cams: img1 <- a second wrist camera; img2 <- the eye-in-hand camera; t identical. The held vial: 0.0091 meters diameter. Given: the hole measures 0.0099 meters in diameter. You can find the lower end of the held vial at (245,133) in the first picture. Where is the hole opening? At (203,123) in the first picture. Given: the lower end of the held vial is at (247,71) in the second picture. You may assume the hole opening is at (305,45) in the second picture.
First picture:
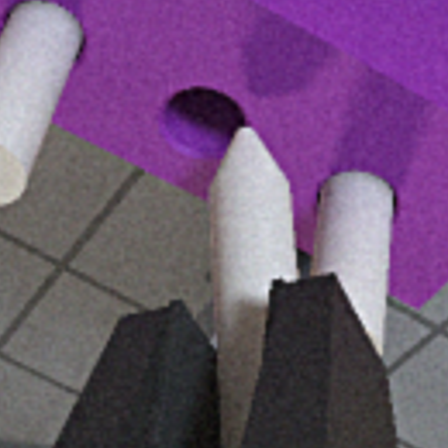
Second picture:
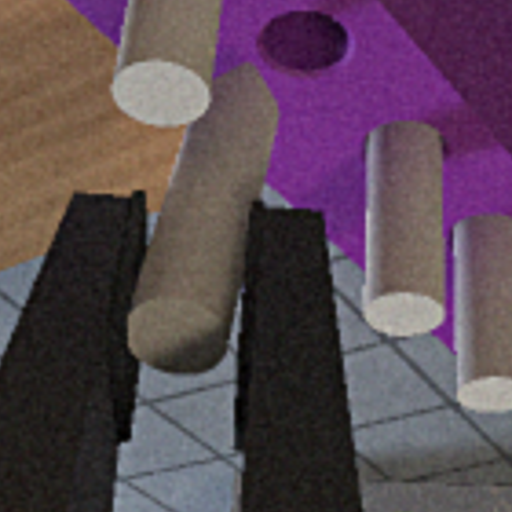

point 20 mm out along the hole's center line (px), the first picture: (174,238)
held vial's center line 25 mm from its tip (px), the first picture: (258,322)
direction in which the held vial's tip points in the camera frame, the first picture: [-0.10, -0.85, 0.52]
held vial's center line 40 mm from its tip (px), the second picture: (182,311)
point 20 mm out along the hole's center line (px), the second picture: (296,185)
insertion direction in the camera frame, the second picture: [0.04, -0.79, 0.61]
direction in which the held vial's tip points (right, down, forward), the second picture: [0.11, -0.59, 0.80]
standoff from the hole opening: 4 mm
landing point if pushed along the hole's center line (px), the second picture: (250,42)
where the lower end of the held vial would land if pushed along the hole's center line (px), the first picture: (250,110)
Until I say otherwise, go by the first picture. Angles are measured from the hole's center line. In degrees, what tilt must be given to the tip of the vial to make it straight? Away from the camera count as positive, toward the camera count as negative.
+10.7°
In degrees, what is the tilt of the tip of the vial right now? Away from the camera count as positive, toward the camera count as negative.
-10.7°
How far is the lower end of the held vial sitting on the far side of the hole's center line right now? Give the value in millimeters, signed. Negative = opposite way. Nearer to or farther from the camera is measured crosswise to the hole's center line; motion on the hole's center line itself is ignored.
-4
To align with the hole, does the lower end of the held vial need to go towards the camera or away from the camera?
away
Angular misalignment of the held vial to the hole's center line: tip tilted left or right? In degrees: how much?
left, 12.3°
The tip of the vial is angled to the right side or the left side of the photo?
It is angled to the left side.
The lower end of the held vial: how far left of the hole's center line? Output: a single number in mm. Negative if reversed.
-5
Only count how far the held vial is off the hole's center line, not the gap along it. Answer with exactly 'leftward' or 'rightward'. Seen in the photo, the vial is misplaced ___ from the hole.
rightward
